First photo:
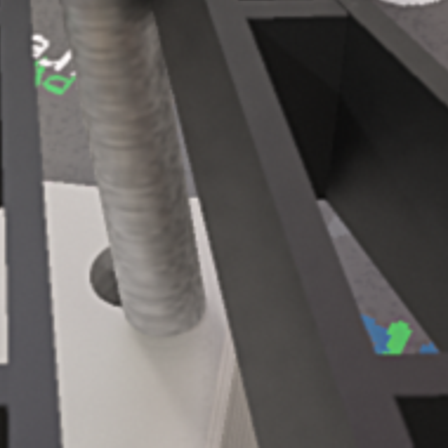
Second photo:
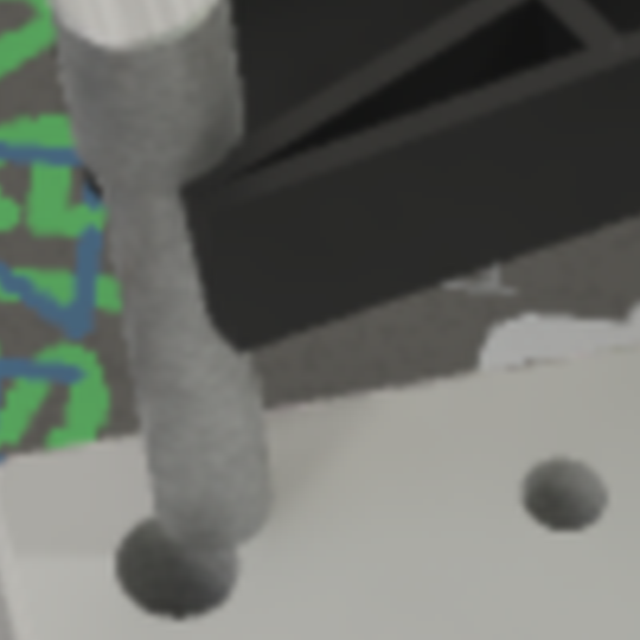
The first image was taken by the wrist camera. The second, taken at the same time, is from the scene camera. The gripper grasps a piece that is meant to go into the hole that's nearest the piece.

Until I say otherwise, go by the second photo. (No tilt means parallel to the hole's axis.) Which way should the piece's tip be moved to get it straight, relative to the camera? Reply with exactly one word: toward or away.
toward

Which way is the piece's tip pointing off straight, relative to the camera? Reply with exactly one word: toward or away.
away

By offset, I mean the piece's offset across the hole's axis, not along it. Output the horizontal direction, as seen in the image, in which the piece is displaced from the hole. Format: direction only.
right

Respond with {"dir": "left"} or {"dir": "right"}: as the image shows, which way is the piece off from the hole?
{"dir": "right"}

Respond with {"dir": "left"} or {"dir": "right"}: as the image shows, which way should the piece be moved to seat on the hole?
{"dir": "left"}

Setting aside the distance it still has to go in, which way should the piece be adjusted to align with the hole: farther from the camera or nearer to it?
Nearer

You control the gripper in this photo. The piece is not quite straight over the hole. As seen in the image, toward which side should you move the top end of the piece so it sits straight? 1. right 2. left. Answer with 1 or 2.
1

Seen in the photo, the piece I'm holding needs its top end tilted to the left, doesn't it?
No
